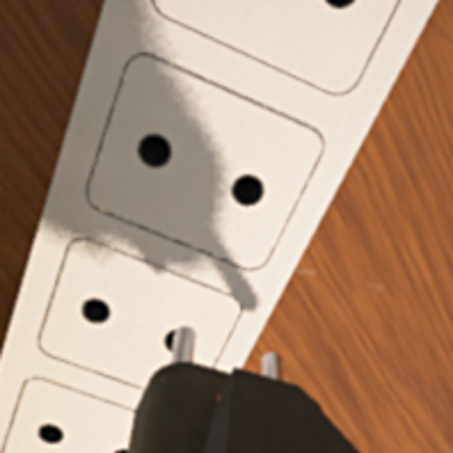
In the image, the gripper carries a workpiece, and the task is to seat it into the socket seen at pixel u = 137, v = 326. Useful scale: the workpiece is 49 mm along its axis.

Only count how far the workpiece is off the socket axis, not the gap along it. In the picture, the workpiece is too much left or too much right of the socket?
Too much right

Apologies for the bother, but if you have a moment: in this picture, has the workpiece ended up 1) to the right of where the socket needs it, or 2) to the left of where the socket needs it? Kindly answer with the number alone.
1

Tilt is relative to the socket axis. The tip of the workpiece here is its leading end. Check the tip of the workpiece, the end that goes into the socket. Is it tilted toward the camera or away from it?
Toward the camera

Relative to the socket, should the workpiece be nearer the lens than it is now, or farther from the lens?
Farther
